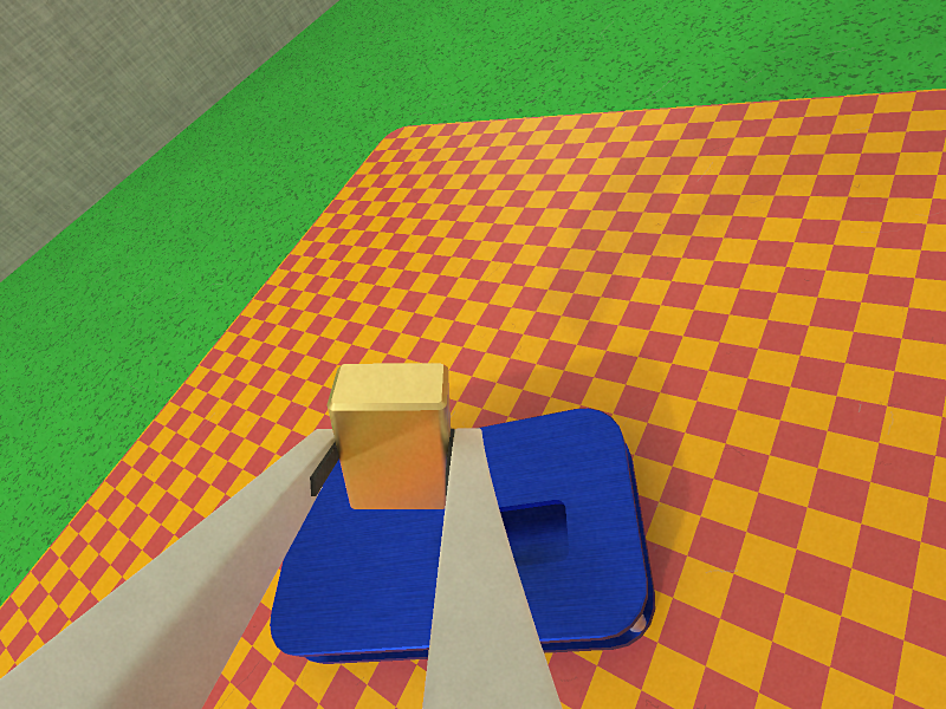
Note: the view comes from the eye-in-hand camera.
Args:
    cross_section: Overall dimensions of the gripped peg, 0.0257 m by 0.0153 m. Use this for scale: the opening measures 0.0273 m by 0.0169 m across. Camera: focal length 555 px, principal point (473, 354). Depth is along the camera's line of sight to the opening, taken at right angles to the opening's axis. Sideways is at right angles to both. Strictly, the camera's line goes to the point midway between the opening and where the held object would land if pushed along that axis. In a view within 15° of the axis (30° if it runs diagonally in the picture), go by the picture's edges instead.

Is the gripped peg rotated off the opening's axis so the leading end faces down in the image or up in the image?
down
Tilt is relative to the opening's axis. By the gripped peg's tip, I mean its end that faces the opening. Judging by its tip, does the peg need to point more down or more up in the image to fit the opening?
up
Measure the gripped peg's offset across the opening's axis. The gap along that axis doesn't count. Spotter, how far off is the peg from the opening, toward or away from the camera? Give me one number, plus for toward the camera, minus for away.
-21 mm
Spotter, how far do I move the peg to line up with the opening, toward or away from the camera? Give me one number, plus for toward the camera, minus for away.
+21 mm
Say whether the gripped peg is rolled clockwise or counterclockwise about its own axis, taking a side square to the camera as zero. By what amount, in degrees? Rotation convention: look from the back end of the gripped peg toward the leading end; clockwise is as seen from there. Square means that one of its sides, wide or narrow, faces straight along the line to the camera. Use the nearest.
clockwise, 11 deg
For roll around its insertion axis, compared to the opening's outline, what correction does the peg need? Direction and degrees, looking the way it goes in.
Clockwise 4°
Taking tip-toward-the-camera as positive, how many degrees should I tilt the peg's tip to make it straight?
7 degrees
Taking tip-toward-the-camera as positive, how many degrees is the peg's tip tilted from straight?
-7 degrees
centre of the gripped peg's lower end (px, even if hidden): (403, 487)
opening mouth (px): (518, 534)
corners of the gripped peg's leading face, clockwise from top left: (362, 467), (448, 467), (447, 507), (354, 508)
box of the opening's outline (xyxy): [472, 498, 569, 570]
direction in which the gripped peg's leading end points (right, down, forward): [0.00, 0.78, 0.63]
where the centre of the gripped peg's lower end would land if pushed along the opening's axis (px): (443, 520)
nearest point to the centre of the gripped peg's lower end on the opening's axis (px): (485, 499)
